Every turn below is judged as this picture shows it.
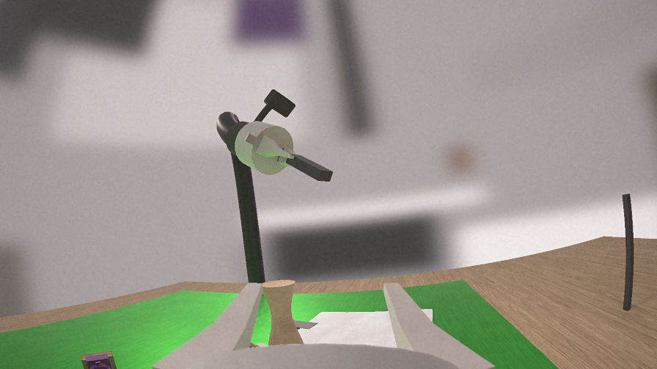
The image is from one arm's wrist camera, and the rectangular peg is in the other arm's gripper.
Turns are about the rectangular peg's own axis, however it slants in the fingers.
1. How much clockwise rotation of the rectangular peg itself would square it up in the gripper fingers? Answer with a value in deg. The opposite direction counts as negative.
15
